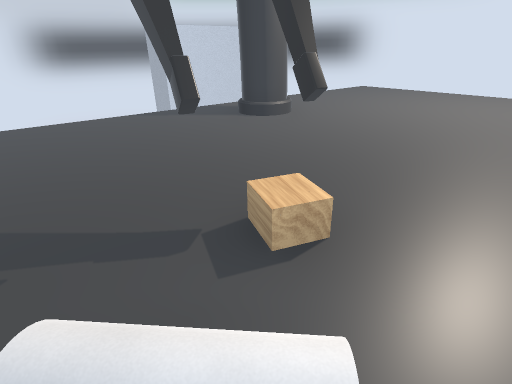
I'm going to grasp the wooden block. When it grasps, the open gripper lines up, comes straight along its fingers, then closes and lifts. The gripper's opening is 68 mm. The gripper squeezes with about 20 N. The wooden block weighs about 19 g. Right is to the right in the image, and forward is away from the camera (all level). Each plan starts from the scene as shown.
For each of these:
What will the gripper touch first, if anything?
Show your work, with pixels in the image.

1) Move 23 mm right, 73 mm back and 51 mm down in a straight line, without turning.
Path of the gripper's tip: (257, 100) to (317, 256)
Height above the table: 68 mm to 17 mm
Nothing is in the way.
Answer: Nothing

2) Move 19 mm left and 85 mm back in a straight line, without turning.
Path of the gripper's tip: (257, 100) to (195, 144)
Height above the table: 68 mm to 68 mm
Nothing is in the way.
Answer: Nothing
